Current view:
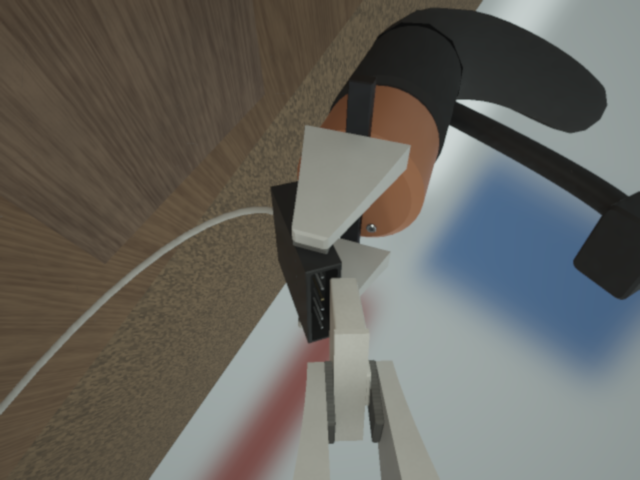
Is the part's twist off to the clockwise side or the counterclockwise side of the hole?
clockwise
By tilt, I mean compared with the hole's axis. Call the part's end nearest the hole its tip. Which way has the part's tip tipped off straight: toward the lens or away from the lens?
Away from the lens, by 23°.
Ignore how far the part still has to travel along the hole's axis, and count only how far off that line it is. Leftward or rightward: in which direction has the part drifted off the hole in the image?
Rightward
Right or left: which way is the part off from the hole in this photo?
It's off to the right.
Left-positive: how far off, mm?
-3.3 mm
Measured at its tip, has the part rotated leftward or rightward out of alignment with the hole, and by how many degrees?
Rightward, 11°
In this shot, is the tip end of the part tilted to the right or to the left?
It's tilted to the right.
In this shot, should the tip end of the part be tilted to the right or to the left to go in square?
It should be tilted to the left.
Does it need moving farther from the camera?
No.
